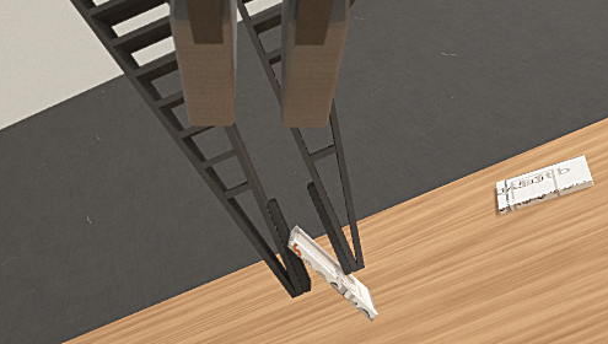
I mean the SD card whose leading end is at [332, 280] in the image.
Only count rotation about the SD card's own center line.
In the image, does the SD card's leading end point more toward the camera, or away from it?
toward
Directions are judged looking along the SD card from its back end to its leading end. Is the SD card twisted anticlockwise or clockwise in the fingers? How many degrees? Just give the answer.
25.0° clockwise
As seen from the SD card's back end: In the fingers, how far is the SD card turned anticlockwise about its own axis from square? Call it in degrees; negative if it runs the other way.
-25.0
